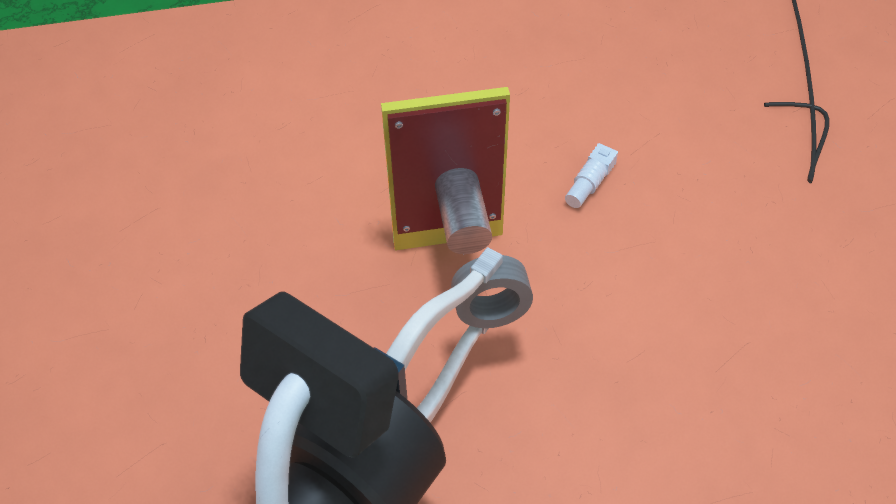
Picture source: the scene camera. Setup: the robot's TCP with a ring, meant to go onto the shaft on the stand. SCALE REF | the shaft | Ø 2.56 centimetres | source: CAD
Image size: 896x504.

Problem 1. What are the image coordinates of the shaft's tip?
[469, 240]
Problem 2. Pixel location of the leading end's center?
[488, 280]
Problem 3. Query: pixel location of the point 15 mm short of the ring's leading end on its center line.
[494, 301]
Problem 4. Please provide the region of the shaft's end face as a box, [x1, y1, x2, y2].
[447, 226, 492, 254]
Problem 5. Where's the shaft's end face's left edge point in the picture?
[447, 245]
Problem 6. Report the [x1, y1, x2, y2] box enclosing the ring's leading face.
[451, 254, 526, 304]
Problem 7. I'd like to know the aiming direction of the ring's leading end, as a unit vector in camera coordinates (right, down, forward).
[-0.16, -0.74, 0.65]
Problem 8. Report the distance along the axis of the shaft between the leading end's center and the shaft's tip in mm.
28.3 mm
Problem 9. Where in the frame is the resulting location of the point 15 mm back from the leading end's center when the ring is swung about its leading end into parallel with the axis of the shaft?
[494, 302]
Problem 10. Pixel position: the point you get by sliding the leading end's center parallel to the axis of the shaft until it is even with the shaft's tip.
[479, 238]
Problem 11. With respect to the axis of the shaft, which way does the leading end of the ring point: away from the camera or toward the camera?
Away
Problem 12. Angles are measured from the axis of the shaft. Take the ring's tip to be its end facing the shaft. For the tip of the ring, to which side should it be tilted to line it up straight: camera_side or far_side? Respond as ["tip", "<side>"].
["tip", "camera_side"]
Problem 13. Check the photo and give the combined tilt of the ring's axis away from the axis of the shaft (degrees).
5.1°
